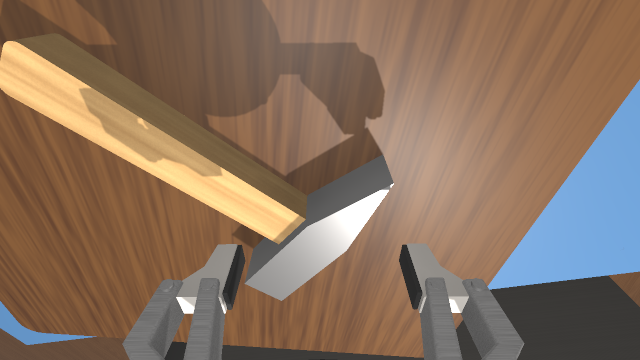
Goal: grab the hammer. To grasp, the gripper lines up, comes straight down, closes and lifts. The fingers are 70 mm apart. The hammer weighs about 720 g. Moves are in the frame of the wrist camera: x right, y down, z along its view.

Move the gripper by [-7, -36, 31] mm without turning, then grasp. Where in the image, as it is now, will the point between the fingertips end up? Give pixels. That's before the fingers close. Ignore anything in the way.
[308, 172]

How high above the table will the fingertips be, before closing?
15 mm

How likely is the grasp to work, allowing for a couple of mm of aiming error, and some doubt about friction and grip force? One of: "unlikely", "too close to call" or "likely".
unlikely

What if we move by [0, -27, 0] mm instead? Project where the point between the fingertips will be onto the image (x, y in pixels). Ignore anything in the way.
[322, 192]

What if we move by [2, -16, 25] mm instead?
[324, 210]

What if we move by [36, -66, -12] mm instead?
[411, 97]

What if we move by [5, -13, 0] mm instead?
[332, 224]
